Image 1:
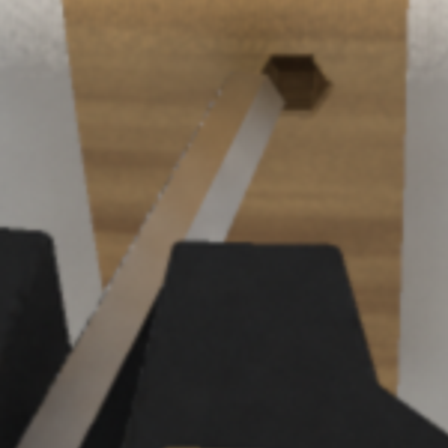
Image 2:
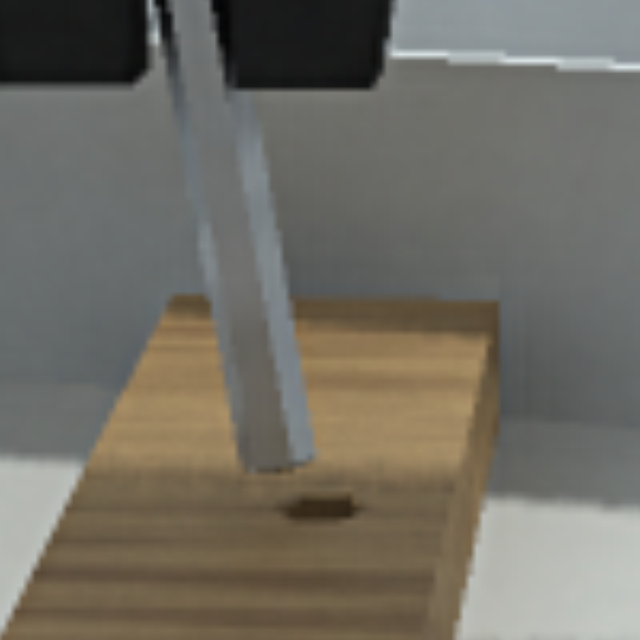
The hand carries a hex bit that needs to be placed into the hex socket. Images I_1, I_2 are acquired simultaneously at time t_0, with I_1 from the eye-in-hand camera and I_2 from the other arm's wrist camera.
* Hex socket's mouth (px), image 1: [291, 86]
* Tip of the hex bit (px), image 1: [251, 97]
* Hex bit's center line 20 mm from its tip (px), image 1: [180, 238]
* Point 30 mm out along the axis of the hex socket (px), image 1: [265, 338]
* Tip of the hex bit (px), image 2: [279, 465]
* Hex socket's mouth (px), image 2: [321, 506]
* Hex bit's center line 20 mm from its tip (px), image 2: [229, 191]
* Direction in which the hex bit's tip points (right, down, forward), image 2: [0.14, 0.89, 0.42]
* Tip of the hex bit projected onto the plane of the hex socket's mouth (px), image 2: [280, 503]
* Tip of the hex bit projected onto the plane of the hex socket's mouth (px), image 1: [254, 79]
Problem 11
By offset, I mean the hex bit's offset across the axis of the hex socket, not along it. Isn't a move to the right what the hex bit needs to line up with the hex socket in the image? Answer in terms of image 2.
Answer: Yes
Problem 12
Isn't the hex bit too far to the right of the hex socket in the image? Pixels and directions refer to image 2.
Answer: No
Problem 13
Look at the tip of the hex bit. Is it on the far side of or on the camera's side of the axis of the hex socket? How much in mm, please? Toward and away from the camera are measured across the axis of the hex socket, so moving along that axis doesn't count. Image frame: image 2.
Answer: 1 mm to the far side
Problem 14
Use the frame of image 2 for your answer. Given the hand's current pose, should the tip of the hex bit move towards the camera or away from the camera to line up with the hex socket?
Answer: Towards
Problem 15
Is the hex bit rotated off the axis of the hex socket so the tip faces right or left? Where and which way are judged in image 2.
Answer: Right
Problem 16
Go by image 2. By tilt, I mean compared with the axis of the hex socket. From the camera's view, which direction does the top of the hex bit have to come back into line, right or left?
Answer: Right
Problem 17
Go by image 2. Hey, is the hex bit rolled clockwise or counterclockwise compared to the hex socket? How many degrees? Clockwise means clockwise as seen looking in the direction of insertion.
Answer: 0°
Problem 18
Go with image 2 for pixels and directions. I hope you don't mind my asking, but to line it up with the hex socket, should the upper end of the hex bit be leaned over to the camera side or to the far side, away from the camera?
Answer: Camera side
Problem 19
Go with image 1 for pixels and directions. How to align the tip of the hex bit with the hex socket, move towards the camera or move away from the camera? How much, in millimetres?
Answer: 0 mm
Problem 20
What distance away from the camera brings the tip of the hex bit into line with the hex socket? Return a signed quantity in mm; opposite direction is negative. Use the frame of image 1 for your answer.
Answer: 0
